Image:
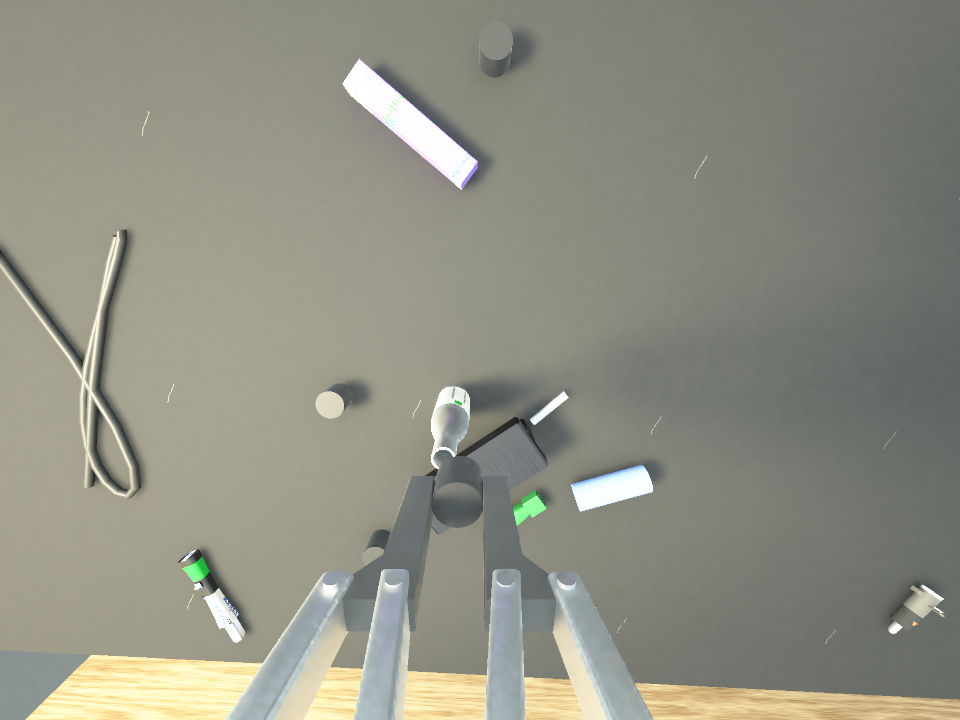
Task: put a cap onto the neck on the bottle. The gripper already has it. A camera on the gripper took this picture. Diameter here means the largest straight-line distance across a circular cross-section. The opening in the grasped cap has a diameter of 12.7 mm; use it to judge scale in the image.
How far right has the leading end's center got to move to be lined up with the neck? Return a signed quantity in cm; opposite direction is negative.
-0.76
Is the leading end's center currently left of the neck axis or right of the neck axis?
Right
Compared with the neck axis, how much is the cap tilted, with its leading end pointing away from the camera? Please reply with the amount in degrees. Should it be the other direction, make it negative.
-2
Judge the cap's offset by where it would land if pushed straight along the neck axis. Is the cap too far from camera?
No
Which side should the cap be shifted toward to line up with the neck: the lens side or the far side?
the far side
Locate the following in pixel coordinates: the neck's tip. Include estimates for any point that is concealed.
(443, 458)
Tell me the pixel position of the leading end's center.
(459, 476)
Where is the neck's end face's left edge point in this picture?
(430, 457)
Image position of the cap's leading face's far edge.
(456, 496)
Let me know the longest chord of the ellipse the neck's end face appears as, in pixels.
25 px
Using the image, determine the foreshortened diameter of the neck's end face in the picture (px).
23 px
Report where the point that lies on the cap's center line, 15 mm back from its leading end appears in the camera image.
(457, 499)
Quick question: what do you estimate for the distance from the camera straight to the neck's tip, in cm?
18.3 cm
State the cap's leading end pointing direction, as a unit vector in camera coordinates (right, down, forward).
[-0.01, -0.24, 0.97]
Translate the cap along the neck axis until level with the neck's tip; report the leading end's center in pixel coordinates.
(462, 447)
